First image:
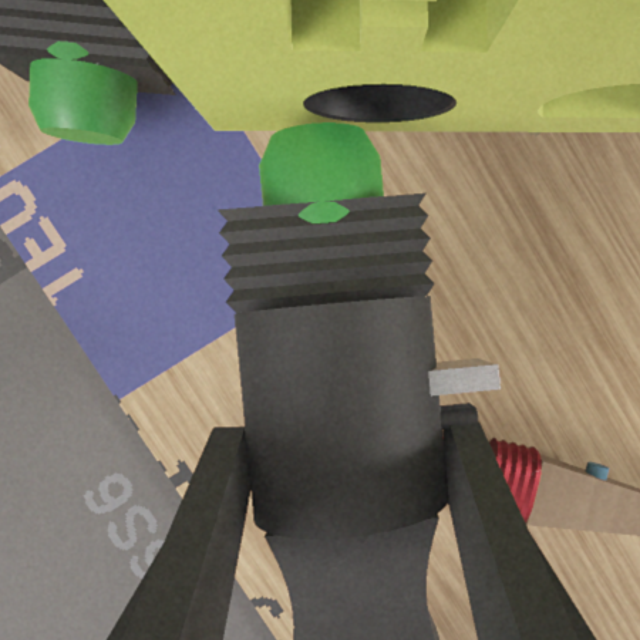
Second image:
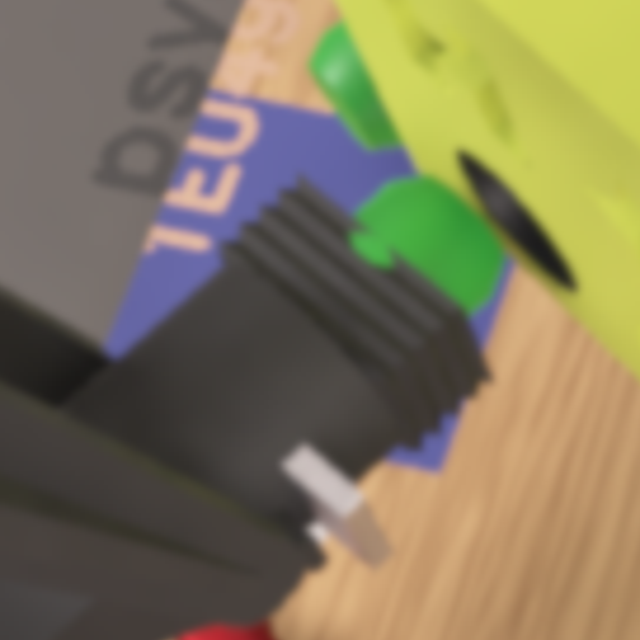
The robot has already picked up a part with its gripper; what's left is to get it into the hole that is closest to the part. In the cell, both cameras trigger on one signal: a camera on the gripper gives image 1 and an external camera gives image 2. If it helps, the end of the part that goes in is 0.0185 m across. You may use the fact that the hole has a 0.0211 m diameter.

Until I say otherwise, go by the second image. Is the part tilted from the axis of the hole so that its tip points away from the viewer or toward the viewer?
away
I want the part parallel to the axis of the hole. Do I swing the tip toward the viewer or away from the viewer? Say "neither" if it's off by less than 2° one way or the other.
toward
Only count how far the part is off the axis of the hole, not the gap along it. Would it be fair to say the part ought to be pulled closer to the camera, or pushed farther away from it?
pulled
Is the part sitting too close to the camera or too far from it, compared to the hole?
Too far
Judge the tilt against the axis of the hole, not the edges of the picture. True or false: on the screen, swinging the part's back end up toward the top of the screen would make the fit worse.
False
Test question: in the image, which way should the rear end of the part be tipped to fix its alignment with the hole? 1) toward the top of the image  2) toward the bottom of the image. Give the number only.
1
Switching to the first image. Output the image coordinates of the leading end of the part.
[317, 135]
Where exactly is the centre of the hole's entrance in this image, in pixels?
[379, 105]
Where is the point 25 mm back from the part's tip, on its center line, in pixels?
[332, 299]
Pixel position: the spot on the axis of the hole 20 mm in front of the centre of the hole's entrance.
[381, 245]
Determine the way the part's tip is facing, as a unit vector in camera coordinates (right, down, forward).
[-0.09, -1.00, -0.02]
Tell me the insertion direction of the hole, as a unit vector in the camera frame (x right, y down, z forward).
[-0.01, -1.00, -0.06]
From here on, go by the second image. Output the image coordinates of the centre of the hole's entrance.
[517, 221]
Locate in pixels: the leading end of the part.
[463, 219]
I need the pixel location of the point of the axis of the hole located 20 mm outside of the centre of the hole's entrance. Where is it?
[393, 324]
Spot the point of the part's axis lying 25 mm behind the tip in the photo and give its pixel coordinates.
[319, 350]
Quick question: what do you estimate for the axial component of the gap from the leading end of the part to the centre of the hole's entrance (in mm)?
3.0
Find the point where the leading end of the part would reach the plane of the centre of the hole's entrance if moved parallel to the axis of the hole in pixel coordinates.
[481, 204]
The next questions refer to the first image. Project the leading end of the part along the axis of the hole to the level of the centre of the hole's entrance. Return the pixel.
[317, 115]
